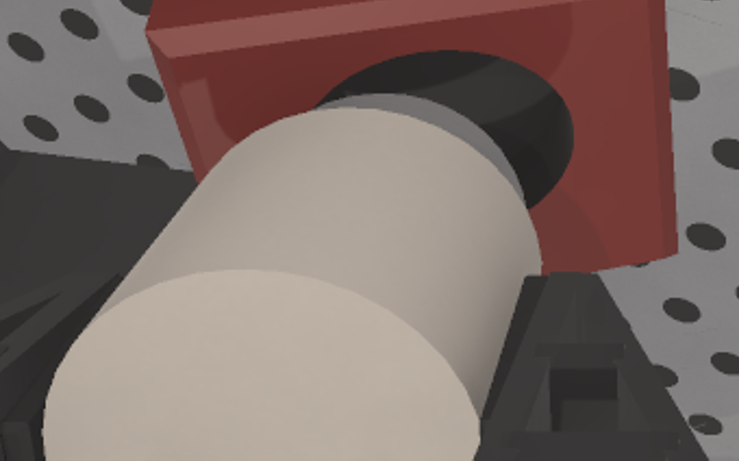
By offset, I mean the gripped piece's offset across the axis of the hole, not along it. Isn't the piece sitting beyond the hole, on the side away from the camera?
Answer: Yes
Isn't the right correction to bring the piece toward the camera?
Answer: Yes
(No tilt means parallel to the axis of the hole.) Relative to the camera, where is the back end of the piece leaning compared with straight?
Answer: Toward the camera
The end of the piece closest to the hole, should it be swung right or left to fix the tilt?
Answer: It should be swung left.
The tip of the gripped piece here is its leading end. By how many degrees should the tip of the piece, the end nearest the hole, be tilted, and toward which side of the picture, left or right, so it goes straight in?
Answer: 14.6° to the left
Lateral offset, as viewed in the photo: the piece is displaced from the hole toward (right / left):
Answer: Left
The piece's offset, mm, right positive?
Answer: -4 mm
